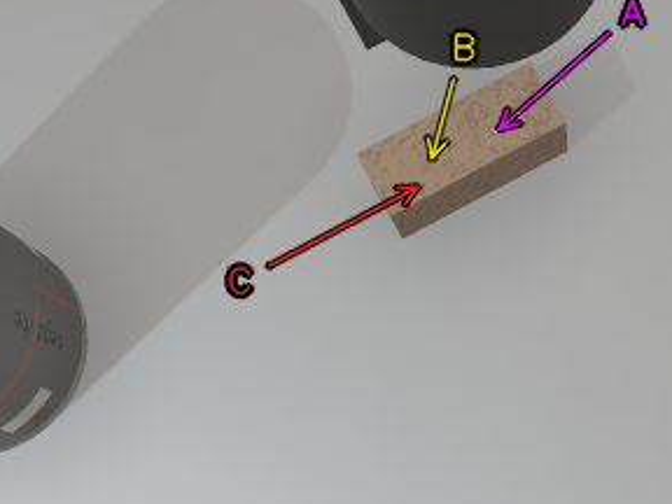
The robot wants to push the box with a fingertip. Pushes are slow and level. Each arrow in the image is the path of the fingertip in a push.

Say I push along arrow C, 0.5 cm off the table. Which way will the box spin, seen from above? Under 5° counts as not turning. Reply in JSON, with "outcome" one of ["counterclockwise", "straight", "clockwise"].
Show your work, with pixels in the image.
The push goes from (269, 266) to (417, 187).
In the image, it goes mostly right.
The center of mass is at (465, 152). Projected to the push's height, it's at (467, 161).
The push's line passes through the center of mass.
Pushing right, through the center of mass, slides it with almost no turn.
Answer: {"outcome": "straight"}
